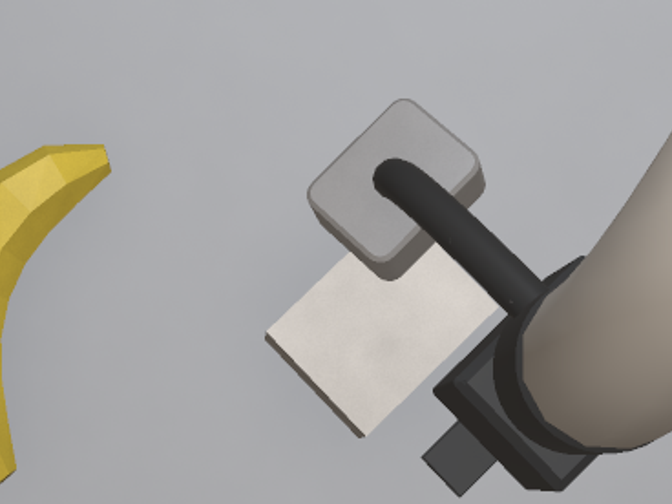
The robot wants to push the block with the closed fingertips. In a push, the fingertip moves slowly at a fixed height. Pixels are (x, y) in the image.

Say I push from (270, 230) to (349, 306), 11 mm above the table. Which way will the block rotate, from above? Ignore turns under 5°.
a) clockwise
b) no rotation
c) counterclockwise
b
